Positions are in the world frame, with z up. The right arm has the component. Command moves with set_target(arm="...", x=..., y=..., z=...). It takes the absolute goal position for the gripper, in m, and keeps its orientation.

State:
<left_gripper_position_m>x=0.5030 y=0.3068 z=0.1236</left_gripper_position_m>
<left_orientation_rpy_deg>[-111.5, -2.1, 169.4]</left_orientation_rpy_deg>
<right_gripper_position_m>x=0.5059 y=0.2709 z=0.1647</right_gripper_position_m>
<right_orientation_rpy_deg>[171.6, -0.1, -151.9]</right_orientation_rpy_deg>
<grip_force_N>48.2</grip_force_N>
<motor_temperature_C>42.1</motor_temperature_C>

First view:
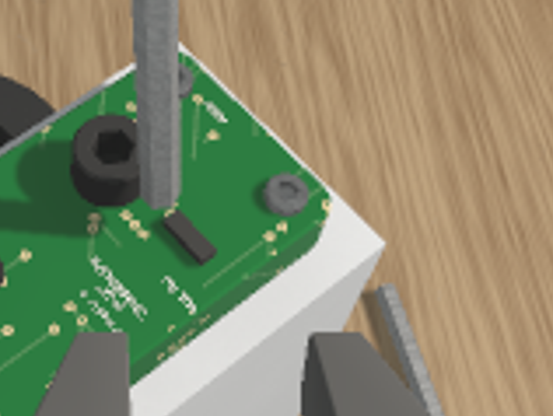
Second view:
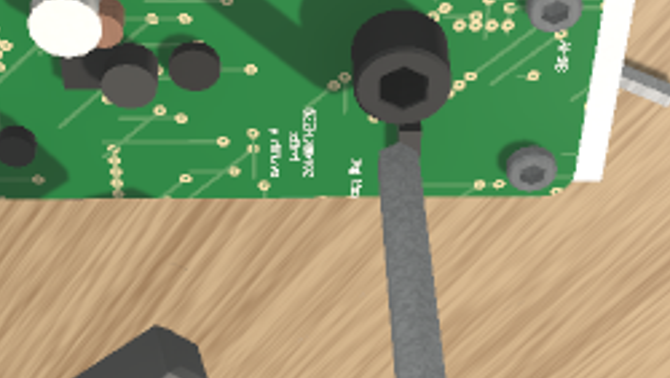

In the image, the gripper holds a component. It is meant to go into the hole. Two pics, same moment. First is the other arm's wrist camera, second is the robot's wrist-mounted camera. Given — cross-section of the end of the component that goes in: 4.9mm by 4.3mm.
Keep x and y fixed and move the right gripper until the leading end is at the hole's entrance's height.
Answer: set_target(arm="right", x=0.5059, y=0.2709, z=0.1642)
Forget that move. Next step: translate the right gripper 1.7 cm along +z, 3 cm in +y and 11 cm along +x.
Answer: set_target(arm="right", x=0.6159, y=0.3009, z=0.1817)
